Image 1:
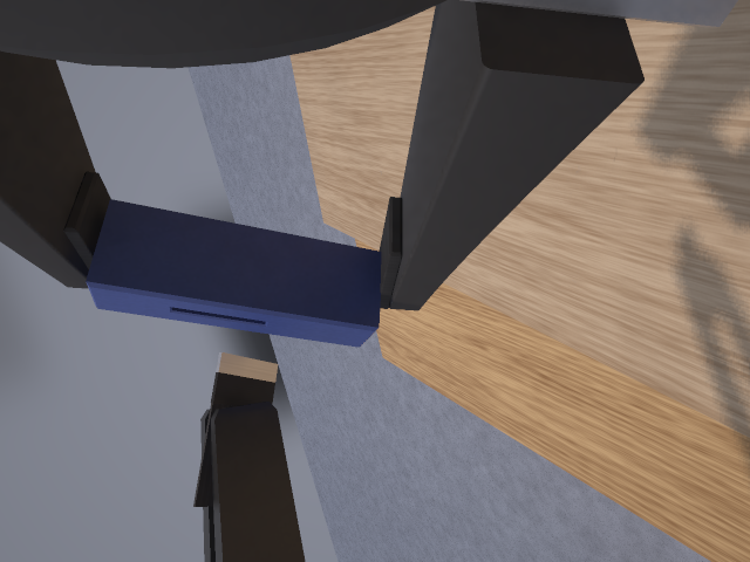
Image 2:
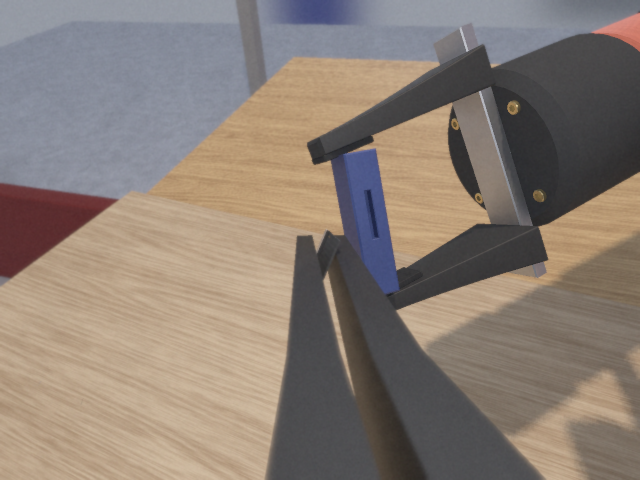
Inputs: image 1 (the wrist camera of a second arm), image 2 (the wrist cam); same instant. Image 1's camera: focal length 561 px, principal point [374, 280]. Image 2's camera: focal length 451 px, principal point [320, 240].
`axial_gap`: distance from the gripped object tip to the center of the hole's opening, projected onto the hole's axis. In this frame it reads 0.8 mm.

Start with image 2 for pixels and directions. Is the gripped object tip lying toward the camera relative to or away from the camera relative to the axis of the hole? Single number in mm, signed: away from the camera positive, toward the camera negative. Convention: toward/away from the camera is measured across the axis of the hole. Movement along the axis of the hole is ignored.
-15

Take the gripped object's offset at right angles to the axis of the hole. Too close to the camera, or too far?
Too close.

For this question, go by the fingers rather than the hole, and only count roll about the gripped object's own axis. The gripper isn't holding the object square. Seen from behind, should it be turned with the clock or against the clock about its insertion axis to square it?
It should be turned against the clock.

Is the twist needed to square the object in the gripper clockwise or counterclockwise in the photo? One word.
counterclockwise

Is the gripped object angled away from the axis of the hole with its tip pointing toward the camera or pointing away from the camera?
Away

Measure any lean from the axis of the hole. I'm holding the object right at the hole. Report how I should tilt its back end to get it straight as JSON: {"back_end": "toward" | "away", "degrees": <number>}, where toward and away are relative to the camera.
{"back_end": "away", "degrees": 8}

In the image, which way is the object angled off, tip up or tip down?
Tip up

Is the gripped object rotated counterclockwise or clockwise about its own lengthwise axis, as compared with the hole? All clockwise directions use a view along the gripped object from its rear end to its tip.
Clockwise

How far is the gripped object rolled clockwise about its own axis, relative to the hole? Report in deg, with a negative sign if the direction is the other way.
+34

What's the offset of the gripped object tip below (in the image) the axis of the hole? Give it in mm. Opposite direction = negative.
+15

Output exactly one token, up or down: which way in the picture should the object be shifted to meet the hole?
up
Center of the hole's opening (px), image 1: [219, 317]
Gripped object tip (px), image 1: [250, 358]
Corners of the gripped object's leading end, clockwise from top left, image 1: [219, 352], [221, 352], [278, 364], [275, 364]
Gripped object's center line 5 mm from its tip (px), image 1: [246, 382]
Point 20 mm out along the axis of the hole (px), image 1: [198, 433]
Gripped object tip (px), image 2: [317, 250]
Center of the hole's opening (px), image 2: [371, 214]
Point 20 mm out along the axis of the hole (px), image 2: [397, 217]
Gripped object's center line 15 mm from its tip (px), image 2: [322, 258]
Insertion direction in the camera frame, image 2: [-0.25, -0.09, 0.96]
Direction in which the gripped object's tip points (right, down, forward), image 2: [-0.10, -0.12, 0.99]
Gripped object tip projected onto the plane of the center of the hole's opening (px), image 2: [317, 250]
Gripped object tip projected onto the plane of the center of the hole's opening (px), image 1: [250, 354]

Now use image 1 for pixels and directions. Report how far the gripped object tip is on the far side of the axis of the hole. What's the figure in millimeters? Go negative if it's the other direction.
+21
